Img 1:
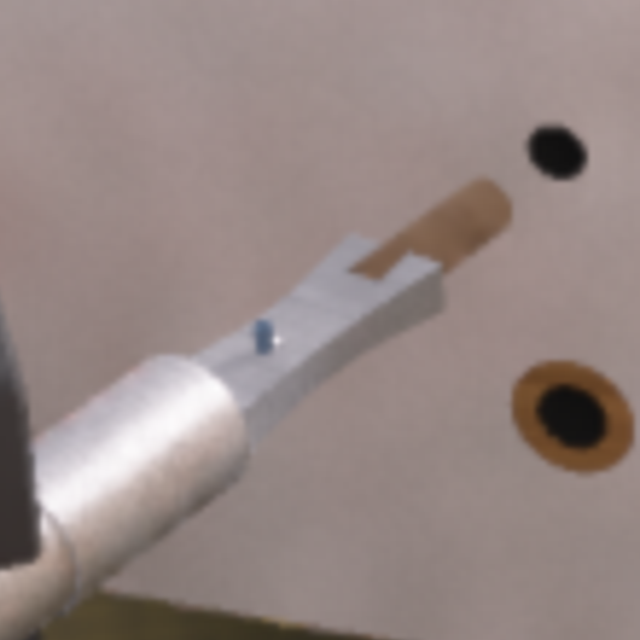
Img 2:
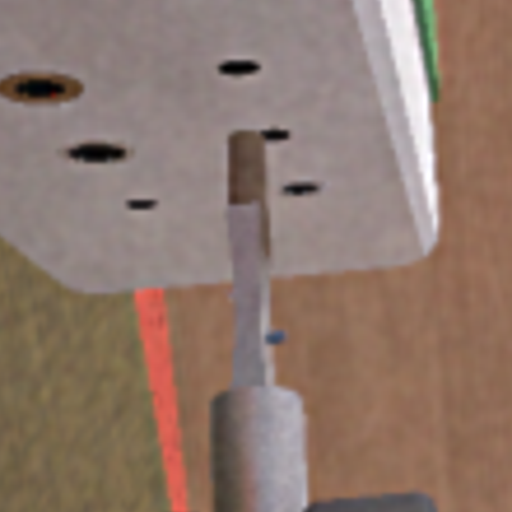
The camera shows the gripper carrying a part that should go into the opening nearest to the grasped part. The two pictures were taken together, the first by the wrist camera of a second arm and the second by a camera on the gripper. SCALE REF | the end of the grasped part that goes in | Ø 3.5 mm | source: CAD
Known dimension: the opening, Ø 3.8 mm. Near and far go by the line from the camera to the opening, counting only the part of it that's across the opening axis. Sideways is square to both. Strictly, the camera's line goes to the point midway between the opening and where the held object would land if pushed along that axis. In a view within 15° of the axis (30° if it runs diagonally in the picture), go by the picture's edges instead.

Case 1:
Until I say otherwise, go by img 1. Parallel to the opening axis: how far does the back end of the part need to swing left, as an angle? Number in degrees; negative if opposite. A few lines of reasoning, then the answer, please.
Tip at x=489, y=204
30 mm back along its center line: x=141, y=458
If it were straight, that would be at x=274, y=500
The difference has a component of 133.5 px left
At about 19.45 px/mm, that's 133.5 / 19.45 = 6.9 mm
Its back end leans asin(6.9 / 30) = 13° that way, so its tip points right
Answer: -13
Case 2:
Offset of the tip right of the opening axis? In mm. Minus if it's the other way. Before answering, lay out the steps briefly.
Tip at x=489, y=204, opening at x=557, y=152
Gap along the axis ≈ 7.2 mm
Pushed straight in, it lands at x=534, y=142
Its miss has a component of 24.4 px left
Scale that way ≈ 16.97 px/mm
Offset = 24.4 / 16.97 = 1.4 mm
Answer: -1.4
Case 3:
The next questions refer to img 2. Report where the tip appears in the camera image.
x=246, y=140
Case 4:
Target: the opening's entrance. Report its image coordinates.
x=238, y=68
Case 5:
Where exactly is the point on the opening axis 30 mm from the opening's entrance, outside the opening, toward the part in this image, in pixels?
x=261, y=394
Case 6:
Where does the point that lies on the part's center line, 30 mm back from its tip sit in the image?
x=257, y=447
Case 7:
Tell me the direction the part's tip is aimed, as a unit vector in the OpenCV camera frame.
[-0.06, -0.95, 0.30]
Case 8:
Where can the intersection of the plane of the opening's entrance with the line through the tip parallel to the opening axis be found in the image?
x=240, y=61
